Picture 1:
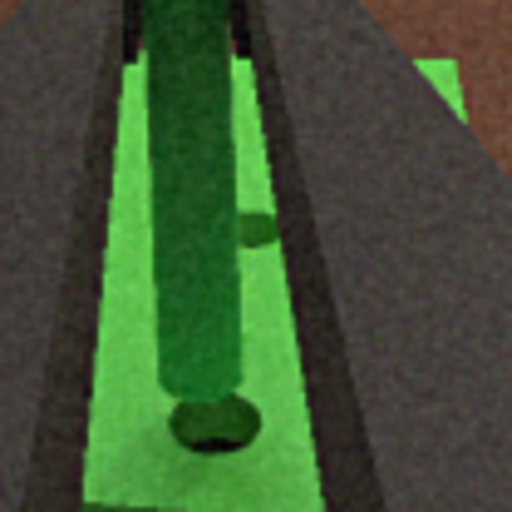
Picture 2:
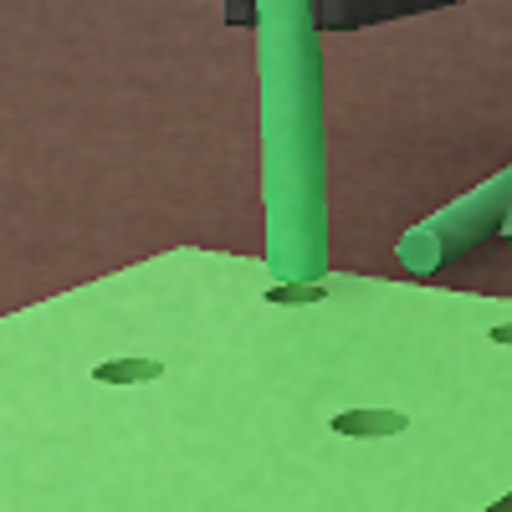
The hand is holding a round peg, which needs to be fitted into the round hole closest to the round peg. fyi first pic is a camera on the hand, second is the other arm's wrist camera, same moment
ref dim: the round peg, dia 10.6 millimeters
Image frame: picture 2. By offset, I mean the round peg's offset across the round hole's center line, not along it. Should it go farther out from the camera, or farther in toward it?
Farther out from the camera, 2 mm.
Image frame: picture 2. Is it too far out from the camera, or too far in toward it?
Too far in toward the camera, 2 mm.
